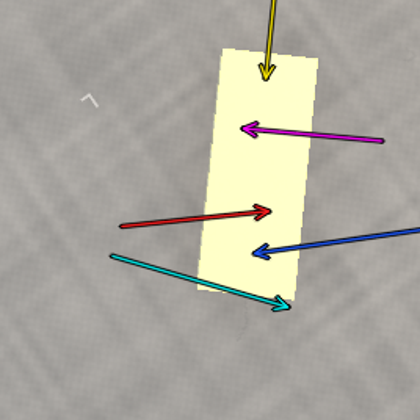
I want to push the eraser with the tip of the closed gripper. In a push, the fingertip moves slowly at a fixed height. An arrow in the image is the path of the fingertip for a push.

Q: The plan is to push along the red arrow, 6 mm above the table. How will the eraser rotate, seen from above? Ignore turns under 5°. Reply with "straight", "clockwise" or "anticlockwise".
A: anticlockwise
